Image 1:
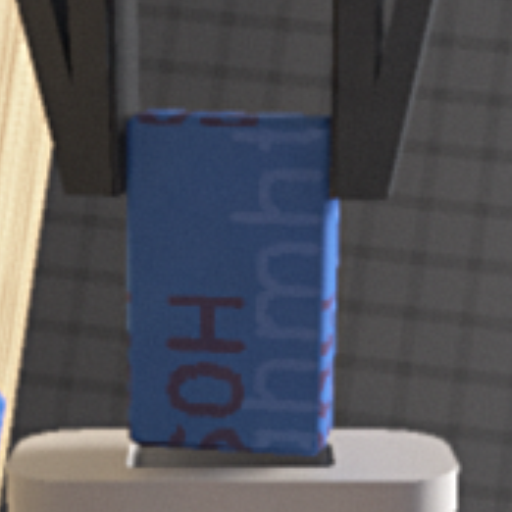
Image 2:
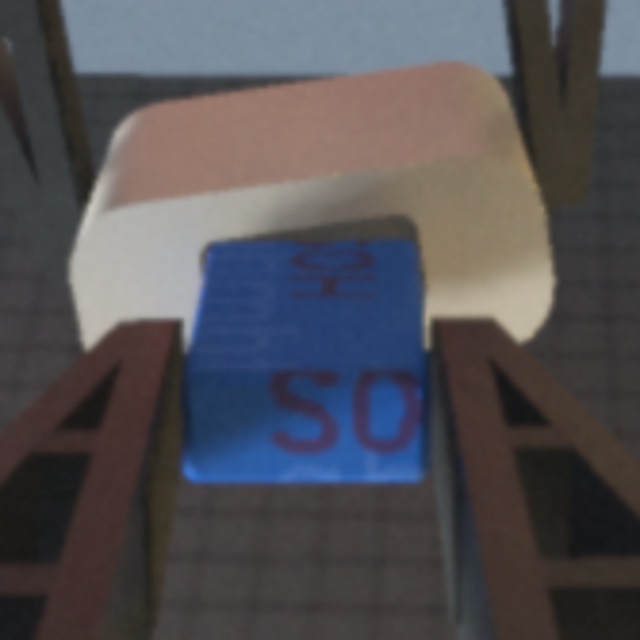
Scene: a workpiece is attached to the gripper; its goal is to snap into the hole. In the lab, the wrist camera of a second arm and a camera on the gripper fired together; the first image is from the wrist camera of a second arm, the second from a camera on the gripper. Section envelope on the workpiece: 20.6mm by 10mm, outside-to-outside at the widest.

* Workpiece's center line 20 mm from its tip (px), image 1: (233, 252)

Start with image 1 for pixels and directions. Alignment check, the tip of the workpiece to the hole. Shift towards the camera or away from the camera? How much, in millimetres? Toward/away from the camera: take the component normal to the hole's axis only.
0.0 mm
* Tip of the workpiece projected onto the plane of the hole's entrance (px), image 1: (230, 454)
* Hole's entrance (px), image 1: (231, 454)
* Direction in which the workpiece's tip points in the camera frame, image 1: [-0.02, 0.96, 0.29]
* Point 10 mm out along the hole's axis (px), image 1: (230, 361)

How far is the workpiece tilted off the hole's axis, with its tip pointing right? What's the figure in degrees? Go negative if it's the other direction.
-1
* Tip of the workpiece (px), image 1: (230, 441)
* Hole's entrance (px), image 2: (314, 280)
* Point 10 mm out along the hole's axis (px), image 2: (313, 317)
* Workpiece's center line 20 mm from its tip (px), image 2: (309, 365)
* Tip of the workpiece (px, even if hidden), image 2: (314, 285)
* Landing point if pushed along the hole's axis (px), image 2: (314, 280)
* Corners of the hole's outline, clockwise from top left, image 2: (195, 243), (415, 211), (431, 316), (214, 348)
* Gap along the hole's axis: 1.4 mm

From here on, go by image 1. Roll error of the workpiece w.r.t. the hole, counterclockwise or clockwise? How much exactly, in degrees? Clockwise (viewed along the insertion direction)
8° clockwise

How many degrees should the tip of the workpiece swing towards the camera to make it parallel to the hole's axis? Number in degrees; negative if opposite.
0
